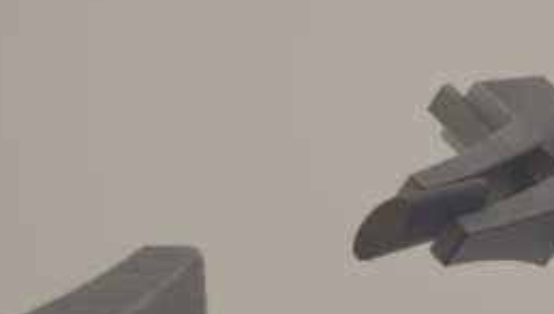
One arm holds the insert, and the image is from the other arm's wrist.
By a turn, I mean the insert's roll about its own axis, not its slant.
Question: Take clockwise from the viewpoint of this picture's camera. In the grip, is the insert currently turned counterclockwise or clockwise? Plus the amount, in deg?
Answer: Clockwise, 9°

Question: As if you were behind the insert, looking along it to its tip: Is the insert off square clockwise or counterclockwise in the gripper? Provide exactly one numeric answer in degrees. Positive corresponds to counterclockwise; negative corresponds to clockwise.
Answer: 9

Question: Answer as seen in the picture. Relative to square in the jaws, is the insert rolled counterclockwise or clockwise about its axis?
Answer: Clockwise

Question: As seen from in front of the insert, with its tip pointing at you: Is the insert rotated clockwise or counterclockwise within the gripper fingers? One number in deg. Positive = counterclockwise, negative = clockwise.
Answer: -9
